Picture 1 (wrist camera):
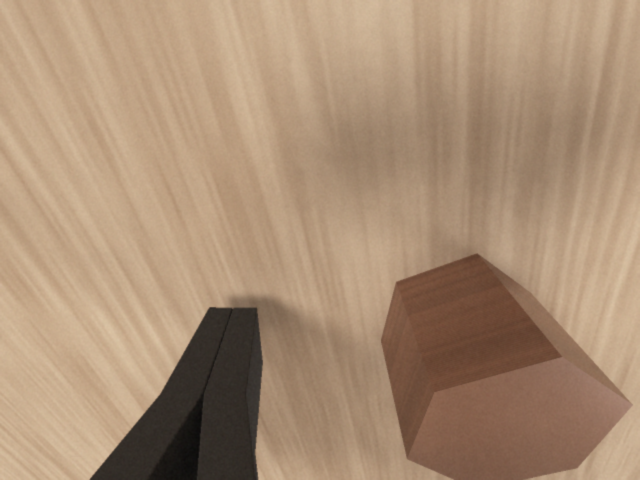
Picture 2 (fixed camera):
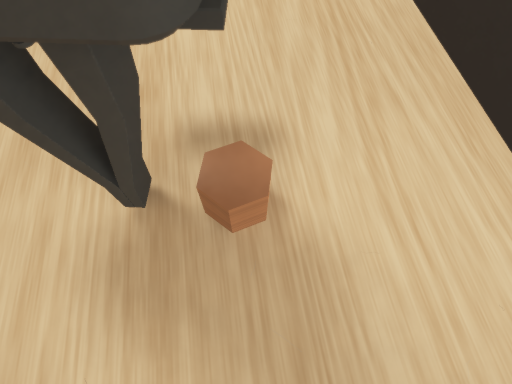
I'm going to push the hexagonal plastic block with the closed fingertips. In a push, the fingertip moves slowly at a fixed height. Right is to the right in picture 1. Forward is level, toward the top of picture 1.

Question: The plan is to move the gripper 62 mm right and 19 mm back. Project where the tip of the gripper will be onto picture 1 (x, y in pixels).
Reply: (454, 384)

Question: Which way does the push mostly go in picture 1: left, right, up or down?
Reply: right

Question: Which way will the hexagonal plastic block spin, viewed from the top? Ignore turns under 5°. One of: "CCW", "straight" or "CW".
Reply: CCW

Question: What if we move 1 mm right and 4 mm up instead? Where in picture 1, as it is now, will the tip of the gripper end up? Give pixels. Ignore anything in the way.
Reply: (236, 347)
